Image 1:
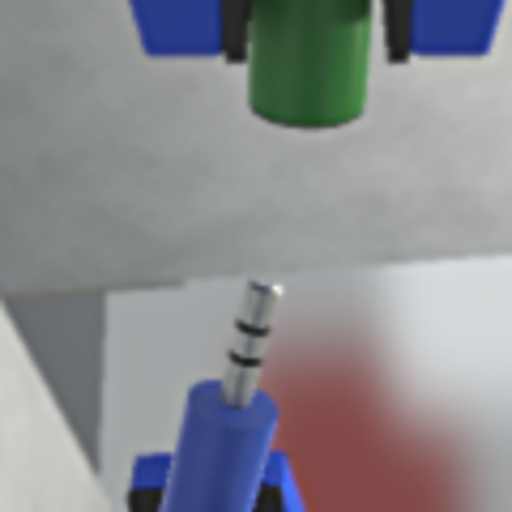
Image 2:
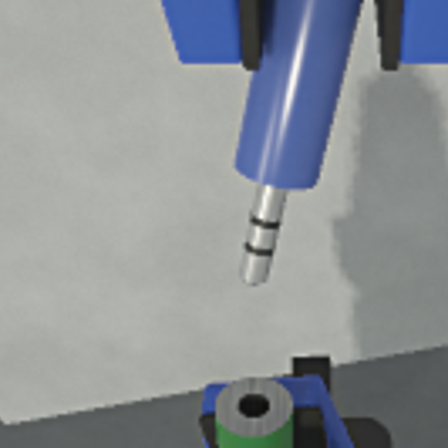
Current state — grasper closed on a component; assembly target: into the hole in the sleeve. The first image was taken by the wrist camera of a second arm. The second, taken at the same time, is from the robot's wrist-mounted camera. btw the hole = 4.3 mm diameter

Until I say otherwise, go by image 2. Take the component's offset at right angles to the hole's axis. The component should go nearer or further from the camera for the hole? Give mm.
Nearer, 3.3 mm.

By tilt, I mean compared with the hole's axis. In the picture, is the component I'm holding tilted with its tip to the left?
Yes

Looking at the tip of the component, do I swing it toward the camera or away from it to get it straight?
Away

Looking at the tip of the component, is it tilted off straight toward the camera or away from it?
Toward

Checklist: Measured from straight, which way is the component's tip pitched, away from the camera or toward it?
The tip is pitched 11° toward the camera.
